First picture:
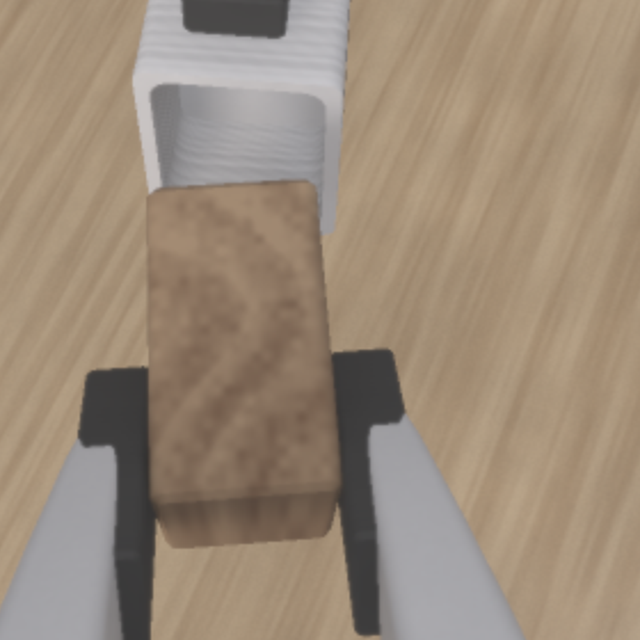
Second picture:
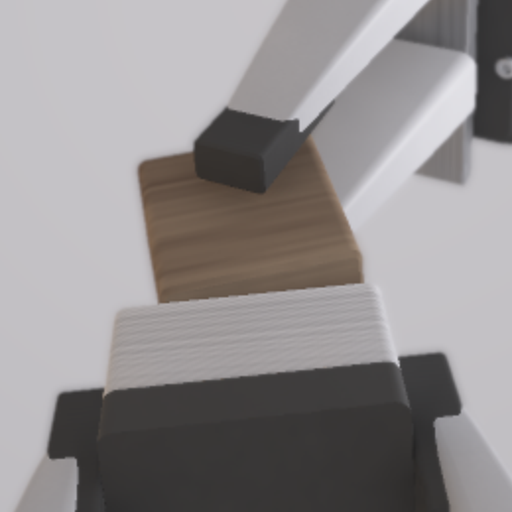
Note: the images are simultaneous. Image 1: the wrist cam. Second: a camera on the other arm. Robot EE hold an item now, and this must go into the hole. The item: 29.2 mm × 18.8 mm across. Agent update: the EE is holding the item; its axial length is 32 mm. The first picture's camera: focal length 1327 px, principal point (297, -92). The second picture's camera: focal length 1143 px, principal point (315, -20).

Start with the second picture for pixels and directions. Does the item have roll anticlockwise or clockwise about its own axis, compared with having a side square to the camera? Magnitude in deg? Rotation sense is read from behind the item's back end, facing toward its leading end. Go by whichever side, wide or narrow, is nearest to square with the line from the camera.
8 deg anticlockwise

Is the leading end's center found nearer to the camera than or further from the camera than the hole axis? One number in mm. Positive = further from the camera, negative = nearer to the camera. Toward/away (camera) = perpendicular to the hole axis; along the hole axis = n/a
-0.5

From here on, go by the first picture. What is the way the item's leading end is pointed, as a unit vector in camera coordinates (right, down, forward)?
[-0.07, -0.83, 0.56]

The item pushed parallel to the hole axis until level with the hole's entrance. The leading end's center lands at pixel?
(243, 150)

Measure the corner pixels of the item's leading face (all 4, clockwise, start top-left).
(152, 187), (309, 178), (303, 262), (167, 271)

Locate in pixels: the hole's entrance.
(240, 159)

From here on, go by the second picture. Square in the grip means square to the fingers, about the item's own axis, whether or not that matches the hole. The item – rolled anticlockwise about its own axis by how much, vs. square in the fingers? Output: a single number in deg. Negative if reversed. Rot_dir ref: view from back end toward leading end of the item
-1

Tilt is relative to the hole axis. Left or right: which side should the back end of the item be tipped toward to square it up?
Right

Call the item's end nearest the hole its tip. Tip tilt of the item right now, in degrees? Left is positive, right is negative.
-8°

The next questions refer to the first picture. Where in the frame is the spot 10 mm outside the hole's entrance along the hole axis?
(230, 231)

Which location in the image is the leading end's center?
(233, 228)

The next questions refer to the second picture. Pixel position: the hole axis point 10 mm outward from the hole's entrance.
(252, 330)

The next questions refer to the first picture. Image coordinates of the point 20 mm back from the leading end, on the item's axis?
(242, 402)

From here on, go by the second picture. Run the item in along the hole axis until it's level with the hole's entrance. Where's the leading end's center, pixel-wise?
(271, 369)

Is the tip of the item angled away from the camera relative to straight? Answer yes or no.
yes

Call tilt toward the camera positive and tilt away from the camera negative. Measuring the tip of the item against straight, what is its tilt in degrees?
-9°

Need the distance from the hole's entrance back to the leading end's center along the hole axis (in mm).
10.8

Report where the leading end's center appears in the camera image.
(267, 322)

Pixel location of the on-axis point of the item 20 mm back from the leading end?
(242, 234)

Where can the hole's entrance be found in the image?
(254, 374)

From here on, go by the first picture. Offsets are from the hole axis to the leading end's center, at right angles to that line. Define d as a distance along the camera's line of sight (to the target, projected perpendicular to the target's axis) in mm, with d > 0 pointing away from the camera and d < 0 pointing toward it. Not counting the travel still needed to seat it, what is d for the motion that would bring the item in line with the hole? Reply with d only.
2.3

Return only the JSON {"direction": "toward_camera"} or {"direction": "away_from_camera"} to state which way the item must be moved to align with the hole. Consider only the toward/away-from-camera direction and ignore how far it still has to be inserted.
{"direction": "away_from_camera"}

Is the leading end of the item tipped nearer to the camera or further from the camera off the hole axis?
nearer
